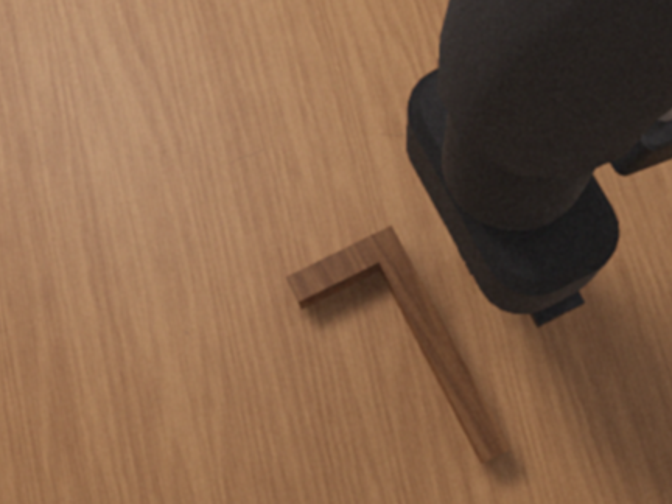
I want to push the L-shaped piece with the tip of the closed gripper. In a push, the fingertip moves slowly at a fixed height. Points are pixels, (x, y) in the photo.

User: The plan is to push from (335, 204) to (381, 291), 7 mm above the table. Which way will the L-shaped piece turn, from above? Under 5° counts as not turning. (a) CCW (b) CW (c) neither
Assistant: c
